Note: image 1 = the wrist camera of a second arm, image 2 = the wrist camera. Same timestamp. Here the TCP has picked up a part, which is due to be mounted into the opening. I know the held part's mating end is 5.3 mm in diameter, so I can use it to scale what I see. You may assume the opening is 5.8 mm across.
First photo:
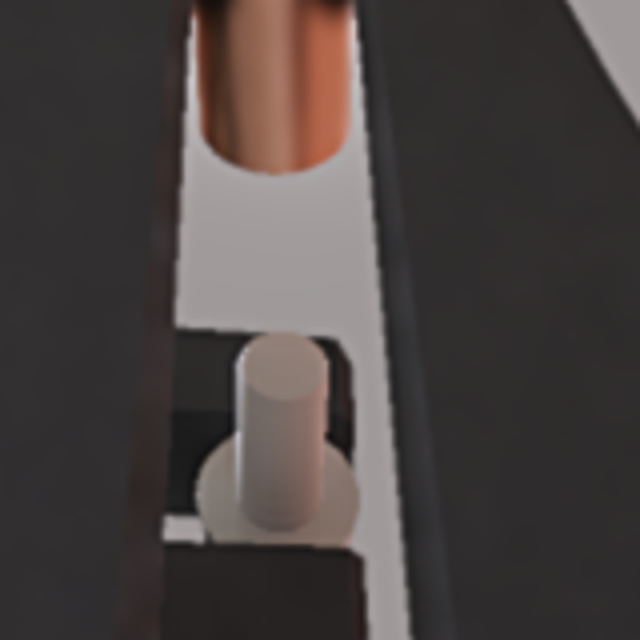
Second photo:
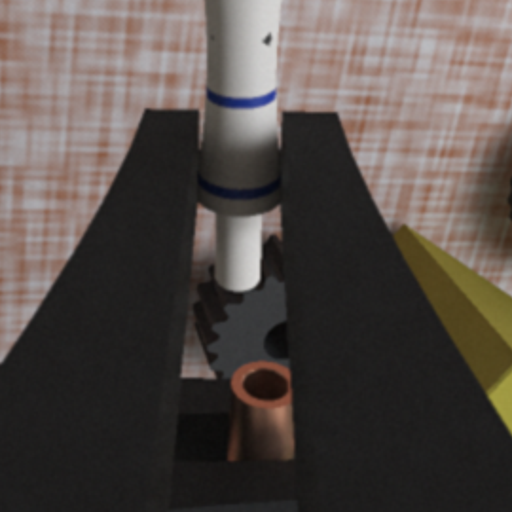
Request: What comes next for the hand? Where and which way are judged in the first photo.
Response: Swing the part's tail end 2° right, pivoting on its tip. Shift the part 4.3 mm away from the camera. Then slide it straight in.
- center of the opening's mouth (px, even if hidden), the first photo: [275, 118]
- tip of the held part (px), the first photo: [283, 364]
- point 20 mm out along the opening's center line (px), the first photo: [279, 356]
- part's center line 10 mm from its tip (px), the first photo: [279, 476]
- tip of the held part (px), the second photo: [237, 278]
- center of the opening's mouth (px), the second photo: [265, 384]
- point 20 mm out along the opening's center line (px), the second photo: [276, 248]
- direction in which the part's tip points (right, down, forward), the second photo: [0.01, 0.90, 0.43]
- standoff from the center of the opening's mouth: 15.4 mm
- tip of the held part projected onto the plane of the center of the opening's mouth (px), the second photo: [231, 380]
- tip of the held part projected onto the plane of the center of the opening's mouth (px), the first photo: [280, 175]

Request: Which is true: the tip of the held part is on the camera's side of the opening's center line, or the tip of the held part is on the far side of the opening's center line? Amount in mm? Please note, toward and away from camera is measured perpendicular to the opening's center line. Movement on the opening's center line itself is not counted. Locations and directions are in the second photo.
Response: 0.1 mm to the far side
